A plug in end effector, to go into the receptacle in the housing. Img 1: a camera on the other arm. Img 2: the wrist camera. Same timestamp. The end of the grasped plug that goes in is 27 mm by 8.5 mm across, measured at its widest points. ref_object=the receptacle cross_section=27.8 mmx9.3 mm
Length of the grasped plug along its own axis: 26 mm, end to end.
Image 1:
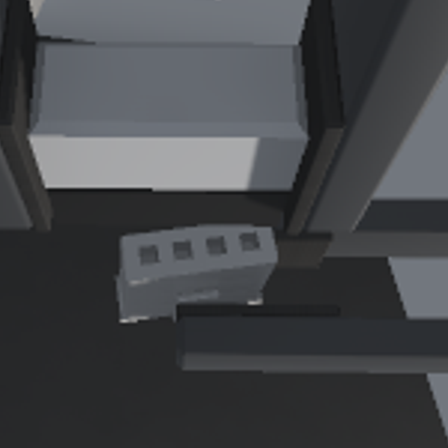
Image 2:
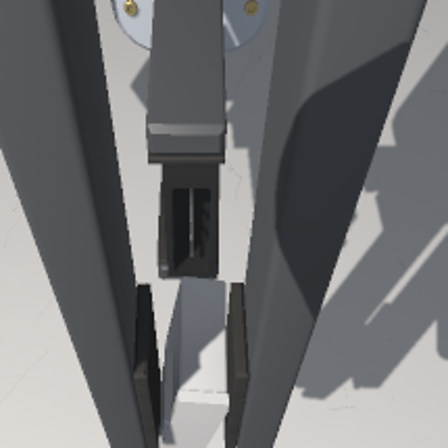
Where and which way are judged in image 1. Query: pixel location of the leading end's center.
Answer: (199, 248)
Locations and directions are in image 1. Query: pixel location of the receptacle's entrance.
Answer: (167, 184)
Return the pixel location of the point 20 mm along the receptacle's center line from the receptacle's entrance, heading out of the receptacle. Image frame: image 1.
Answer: (167, 234)
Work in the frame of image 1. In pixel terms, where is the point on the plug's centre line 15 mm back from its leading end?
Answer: (192, 275)
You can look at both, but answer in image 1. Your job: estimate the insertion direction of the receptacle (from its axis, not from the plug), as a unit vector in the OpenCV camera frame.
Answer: [-0.02, -0.45, -0.89]
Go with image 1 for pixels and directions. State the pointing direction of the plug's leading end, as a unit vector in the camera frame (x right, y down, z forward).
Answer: [0.04, -0.45, -0.89]
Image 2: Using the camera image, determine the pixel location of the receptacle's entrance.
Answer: (191, 234)
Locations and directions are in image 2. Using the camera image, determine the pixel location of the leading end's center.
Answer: (192, 315)
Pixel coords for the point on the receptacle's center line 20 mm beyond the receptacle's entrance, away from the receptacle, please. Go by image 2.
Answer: (190, 302)
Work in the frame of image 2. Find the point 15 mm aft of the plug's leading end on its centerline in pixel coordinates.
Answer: (191, 381)
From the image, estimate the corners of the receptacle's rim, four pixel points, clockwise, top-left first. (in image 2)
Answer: (169, 188), (212, 188), (209, 272), (173, 272)
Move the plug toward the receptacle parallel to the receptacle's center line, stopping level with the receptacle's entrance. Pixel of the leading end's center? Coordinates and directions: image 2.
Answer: (192, 216)
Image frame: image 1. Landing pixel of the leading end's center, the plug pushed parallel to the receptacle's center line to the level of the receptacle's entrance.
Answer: (207, 182)
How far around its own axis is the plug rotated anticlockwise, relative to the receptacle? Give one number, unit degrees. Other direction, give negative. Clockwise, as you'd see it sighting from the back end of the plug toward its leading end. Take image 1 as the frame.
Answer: -10
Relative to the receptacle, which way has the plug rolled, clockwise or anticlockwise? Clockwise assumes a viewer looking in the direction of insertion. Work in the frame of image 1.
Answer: Clockwise
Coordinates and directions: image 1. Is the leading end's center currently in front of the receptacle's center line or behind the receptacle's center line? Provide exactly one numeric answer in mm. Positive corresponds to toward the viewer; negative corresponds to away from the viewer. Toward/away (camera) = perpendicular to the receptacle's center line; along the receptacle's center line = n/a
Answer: -0.7
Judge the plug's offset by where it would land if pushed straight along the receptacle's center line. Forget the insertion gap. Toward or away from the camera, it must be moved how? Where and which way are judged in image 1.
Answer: Toward the camera
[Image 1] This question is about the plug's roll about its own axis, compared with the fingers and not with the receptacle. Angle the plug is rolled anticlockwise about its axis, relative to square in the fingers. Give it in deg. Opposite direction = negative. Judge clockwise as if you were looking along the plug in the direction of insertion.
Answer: -10
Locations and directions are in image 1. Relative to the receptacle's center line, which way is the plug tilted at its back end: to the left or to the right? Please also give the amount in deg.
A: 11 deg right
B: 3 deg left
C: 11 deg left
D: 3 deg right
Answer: B
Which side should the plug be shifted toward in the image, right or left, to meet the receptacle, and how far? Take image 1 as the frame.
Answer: Left, 5.7 mm
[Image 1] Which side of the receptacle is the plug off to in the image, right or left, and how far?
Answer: Right, 5.7 mm
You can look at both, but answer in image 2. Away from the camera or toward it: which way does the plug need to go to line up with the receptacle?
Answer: away
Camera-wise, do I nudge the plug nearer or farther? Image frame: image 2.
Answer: farther
